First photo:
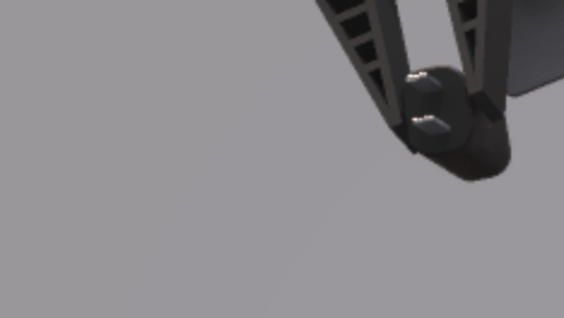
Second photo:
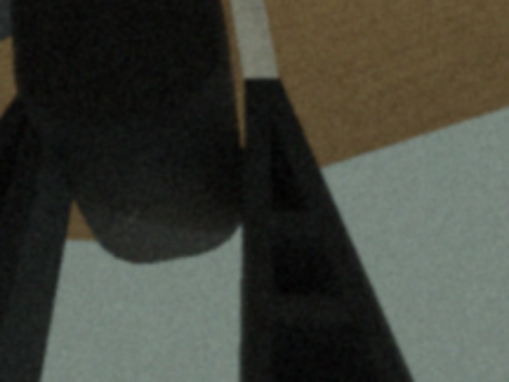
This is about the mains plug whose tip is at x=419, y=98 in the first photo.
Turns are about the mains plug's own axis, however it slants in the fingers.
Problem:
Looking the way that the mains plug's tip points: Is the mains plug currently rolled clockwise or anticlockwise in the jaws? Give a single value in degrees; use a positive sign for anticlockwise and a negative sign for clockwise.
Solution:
9
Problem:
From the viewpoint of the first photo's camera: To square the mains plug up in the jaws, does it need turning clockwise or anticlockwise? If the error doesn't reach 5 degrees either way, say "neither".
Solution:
Anticlockwise
